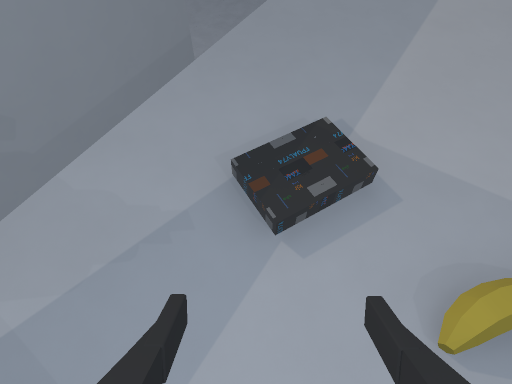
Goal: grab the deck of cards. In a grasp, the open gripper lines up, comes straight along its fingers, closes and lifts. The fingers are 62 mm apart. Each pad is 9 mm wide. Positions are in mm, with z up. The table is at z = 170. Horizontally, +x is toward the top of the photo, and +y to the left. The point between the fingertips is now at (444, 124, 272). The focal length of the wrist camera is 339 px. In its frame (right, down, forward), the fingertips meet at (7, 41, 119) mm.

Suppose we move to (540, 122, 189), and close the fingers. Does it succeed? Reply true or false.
false
